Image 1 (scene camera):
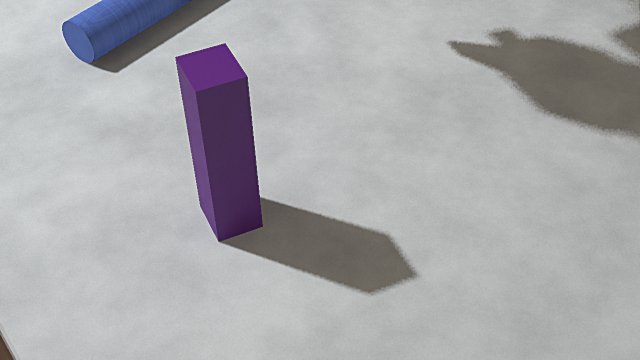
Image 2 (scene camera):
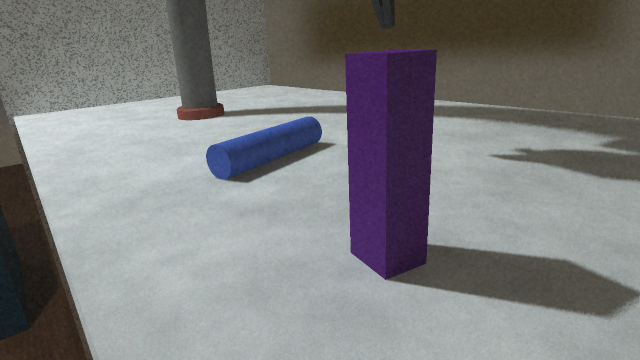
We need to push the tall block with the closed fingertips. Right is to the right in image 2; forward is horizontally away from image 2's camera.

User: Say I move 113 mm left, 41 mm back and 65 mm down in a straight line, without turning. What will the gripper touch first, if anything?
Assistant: Nothing
